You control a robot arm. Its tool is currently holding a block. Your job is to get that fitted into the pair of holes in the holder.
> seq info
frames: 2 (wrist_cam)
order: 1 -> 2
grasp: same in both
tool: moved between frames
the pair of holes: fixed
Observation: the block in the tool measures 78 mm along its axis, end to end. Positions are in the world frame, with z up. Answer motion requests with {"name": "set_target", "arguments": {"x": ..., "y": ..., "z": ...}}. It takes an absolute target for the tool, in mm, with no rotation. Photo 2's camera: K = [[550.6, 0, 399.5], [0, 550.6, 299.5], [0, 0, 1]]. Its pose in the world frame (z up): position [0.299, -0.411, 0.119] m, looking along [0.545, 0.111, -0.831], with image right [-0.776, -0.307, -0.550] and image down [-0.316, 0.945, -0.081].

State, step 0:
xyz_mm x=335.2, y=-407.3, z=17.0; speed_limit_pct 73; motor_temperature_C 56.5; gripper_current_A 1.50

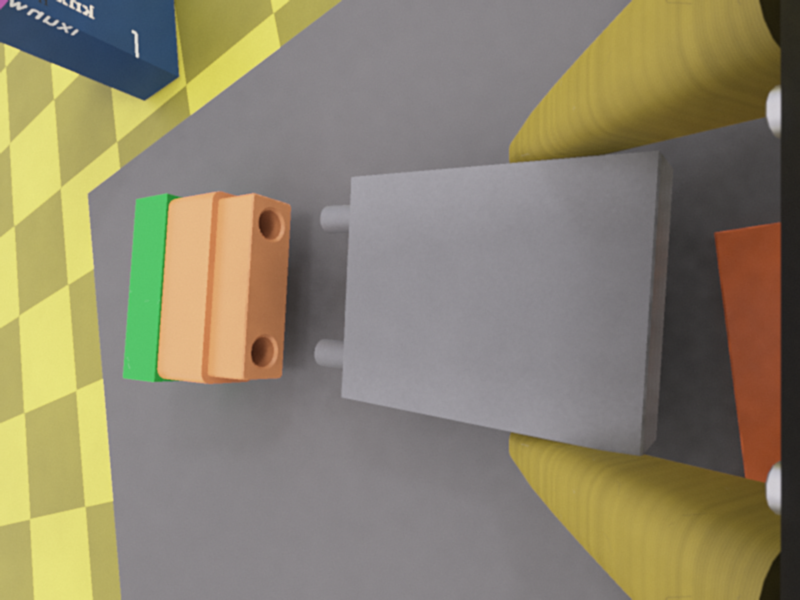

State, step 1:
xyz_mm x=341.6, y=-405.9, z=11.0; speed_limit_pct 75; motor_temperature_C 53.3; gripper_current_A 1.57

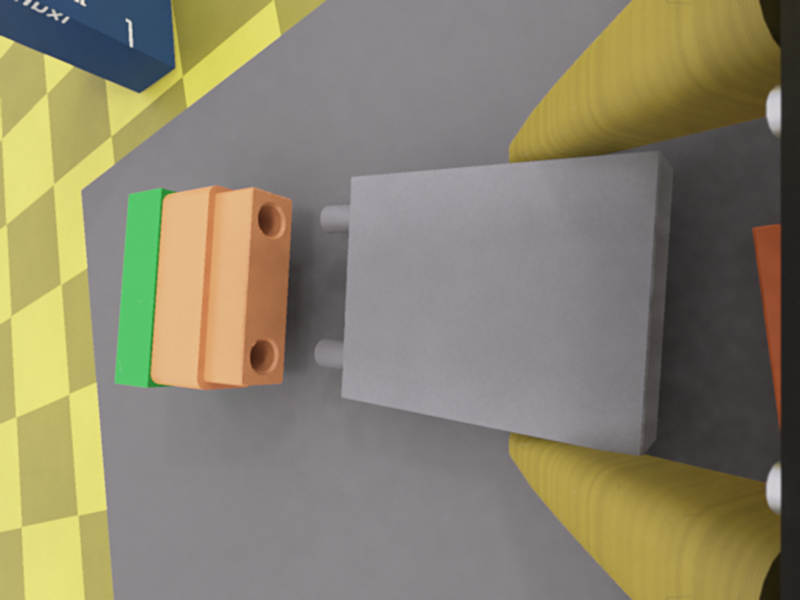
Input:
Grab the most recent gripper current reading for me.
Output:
1.57 A
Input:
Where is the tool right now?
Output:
x=341.6, y=-405.9, z=11.0
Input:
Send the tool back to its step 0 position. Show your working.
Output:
Now at x=341.6, y=-405.9, z=11.0
Move by x=-6.4, y=-1.4, z=6.0
x: 341.6 - 6.4 = 335.2
y: -405.9 - 1.4 = -407.3
z: 11.0 + 6.0 = 17.0
Final answer: {"name": "set_target", "arguments": {"x": 335.2, "y": -407.3, "z": 17.0}}
